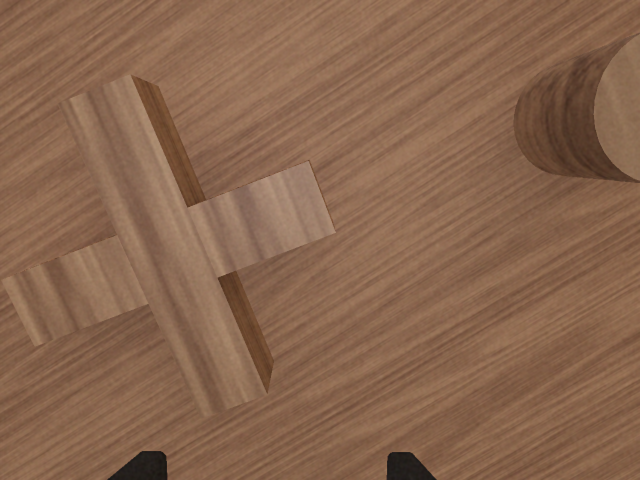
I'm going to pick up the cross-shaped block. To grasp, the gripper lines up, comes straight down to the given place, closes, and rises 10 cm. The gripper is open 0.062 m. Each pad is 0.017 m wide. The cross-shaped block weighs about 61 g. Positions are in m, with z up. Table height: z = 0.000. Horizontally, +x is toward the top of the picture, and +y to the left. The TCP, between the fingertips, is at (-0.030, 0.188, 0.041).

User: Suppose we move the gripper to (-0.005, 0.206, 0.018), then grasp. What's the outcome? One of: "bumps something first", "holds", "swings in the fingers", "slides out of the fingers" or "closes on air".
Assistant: holds

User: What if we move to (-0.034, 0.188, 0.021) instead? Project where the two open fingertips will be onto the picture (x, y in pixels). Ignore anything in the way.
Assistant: (185, 447) and (377, 448)
